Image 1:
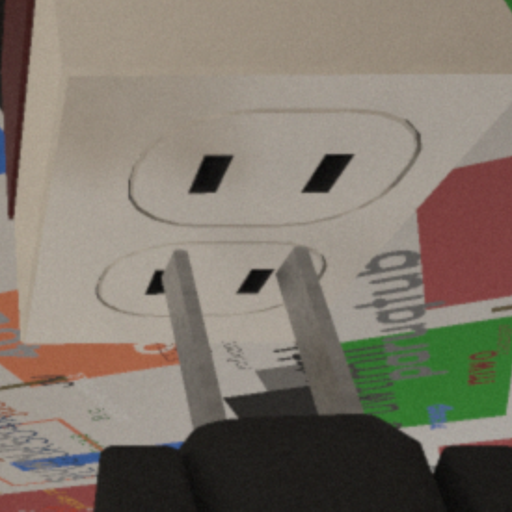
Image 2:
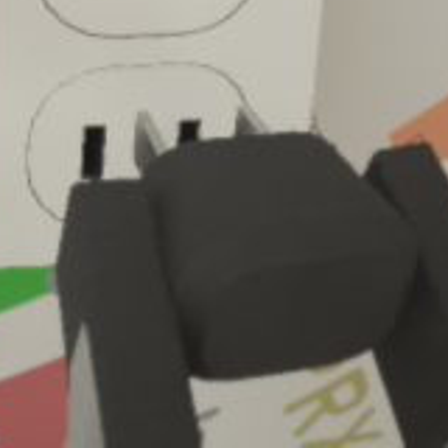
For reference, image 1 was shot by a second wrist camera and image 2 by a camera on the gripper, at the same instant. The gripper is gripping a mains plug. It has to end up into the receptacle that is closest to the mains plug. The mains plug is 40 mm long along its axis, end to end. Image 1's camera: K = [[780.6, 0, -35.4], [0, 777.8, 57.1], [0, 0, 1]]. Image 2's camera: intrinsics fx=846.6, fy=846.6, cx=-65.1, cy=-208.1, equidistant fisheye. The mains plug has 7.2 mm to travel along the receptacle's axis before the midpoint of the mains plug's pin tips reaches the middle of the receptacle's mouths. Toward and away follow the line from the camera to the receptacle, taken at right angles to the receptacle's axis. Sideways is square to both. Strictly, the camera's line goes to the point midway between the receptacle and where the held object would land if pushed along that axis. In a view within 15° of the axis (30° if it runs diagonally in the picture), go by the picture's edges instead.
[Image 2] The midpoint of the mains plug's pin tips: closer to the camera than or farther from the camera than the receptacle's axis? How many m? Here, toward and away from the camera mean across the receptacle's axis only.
0.0027 m closer
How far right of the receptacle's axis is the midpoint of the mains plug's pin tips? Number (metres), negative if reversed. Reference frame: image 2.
0.0065
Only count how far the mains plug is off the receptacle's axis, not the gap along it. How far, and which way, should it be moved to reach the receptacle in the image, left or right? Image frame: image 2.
6.5 mm left
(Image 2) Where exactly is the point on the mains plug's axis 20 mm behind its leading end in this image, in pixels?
[238, 207]
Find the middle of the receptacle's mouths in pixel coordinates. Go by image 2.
[141, 149]
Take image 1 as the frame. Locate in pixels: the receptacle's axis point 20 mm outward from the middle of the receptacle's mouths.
[324, 360]
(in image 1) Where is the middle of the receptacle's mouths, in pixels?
[268, 174]
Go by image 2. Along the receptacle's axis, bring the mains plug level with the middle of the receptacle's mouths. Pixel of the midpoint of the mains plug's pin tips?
[175, 108]
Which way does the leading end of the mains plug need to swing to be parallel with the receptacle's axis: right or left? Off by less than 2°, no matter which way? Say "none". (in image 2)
none
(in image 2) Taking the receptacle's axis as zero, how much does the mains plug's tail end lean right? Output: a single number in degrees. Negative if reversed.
-1
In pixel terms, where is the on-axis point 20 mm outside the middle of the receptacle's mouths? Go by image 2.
[180, 224]
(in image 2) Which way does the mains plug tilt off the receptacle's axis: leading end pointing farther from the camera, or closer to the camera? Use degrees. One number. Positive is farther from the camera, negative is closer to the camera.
1
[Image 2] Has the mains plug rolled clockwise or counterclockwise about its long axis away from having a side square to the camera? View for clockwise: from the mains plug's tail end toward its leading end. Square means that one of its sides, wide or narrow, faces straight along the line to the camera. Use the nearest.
Clockwise
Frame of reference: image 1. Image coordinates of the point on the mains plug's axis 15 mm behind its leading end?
[271, 404]
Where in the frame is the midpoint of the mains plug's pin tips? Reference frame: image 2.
[190, 130]
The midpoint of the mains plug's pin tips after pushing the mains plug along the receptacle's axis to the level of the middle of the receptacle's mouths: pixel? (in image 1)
[217, 200]
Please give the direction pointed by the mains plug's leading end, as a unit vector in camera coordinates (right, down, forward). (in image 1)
[-0.03, -0.77, 0.64]
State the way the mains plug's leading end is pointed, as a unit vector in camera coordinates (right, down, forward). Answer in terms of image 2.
[0.03, -0.02, 1.00]
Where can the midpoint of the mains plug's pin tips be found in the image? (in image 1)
[231, 259]
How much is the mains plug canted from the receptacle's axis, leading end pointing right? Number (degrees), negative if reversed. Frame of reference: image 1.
-1
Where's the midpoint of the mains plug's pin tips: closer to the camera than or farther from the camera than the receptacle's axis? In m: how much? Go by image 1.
0.0037 m farther
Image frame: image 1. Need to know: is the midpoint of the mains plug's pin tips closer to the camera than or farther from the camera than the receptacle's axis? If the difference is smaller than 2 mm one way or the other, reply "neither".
Farther
